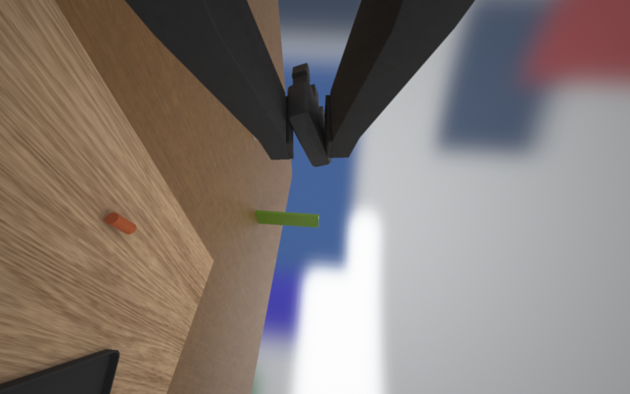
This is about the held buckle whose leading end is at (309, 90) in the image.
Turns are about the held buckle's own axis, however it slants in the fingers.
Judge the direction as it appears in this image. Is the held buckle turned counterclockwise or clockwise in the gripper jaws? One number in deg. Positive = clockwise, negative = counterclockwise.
-17
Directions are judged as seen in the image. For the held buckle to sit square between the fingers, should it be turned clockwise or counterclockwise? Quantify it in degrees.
17 degrees clockwise
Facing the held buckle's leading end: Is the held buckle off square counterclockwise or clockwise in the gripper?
clockwise
